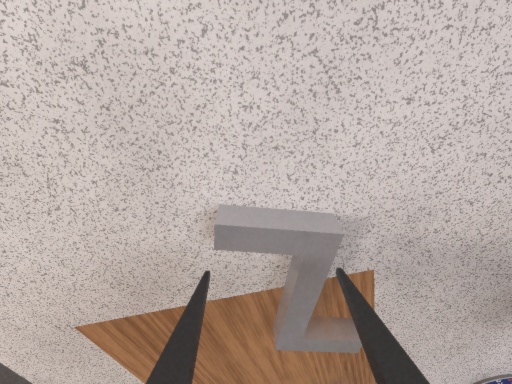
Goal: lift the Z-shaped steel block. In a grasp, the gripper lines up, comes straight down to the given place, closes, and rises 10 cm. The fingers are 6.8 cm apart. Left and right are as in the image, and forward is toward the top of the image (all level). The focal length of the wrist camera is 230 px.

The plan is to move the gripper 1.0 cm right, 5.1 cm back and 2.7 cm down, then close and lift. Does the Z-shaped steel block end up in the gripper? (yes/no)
yes
